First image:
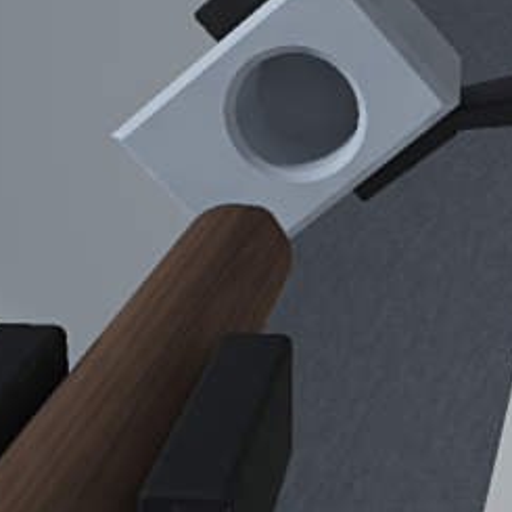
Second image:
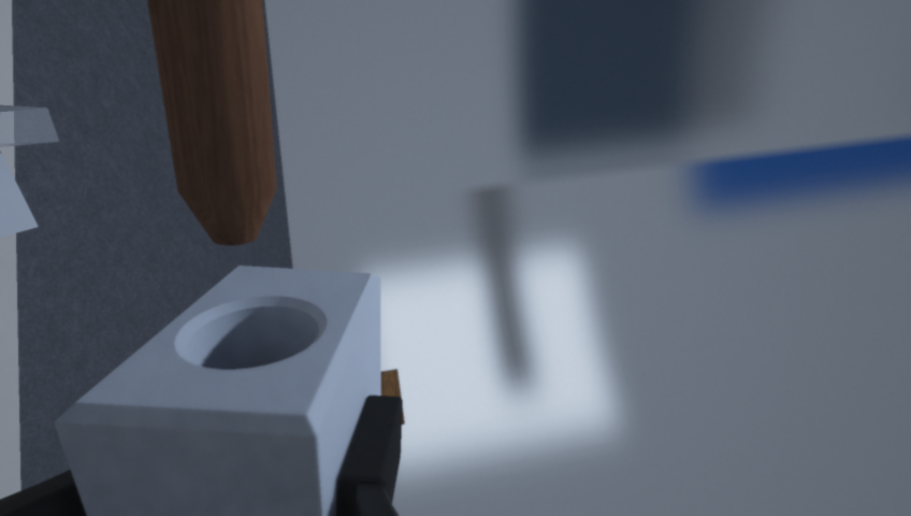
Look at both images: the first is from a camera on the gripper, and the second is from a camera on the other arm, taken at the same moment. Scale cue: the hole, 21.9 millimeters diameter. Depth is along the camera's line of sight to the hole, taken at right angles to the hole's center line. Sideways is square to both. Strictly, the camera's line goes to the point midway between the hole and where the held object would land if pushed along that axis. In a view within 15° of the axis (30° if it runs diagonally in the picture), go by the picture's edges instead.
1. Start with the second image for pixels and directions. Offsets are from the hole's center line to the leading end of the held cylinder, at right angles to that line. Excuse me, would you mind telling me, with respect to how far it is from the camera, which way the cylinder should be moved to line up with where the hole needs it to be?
Nearer the camera
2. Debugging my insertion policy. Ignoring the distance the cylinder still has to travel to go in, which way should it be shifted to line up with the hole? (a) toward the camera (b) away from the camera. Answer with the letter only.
a
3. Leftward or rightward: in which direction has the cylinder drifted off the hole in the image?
Leftward
